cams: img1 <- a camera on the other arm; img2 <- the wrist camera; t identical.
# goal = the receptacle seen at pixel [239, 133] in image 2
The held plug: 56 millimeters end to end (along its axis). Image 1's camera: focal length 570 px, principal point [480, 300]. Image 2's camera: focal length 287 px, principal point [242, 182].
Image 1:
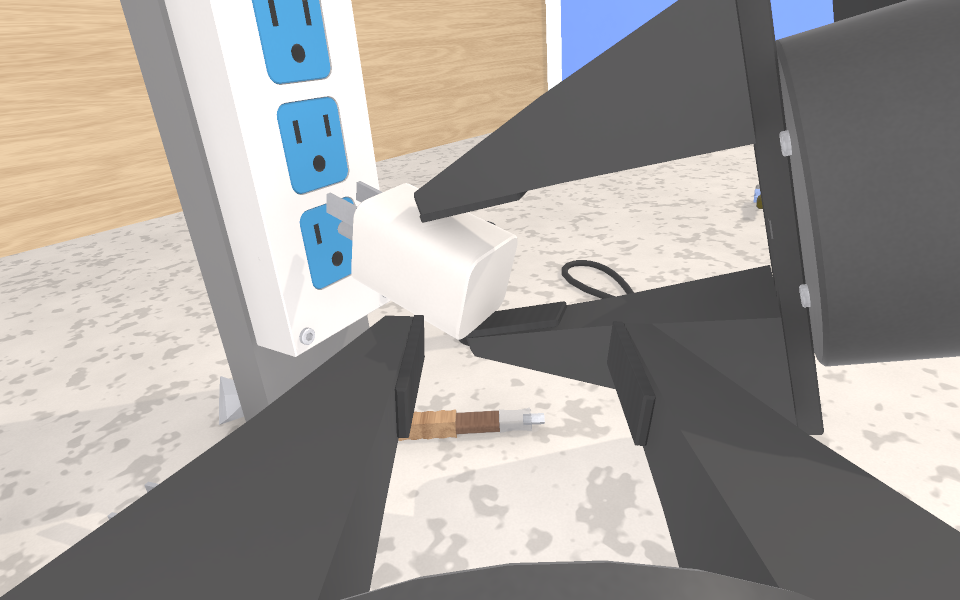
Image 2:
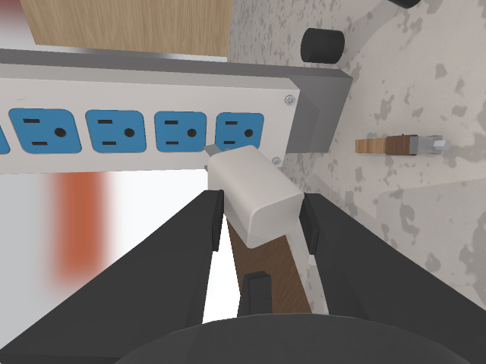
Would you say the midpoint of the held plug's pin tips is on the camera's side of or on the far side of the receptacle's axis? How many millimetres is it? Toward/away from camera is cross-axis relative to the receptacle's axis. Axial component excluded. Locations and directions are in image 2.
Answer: 0.4 mm to the far side
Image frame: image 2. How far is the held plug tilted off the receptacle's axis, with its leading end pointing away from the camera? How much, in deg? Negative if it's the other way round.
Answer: -7
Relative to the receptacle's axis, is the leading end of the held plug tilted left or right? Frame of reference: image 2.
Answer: Left
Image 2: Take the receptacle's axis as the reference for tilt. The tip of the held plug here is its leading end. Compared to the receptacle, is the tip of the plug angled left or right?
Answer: Left.
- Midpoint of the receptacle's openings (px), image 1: [334, 242]
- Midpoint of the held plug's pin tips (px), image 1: [342, 210]
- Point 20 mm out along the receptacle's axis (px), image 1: [377, 249]
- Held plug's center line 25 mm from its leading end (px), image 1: [403, 242]
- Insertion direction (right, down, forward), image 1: [-0.84, -0.16, 0.51]
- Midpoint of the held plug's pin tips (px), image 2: [217, 153]
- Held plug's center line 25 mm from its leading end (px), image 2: [239, 179]
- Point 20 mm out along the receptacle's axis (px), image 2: [246, 151]
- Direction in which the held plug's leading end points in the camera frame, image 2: [-0.50, -0.58, 0.64]
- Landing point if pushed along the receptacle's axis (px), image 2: [214, 141]
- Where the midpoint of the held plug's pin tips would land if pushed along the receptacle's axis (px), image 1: [313, 207]
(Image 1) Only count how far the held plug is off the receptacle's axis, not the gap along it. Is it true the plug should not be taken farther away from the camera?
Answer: No
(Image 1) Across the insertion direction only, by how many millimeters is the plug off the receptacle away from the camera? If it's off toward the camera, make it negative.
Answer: -10.7 mm
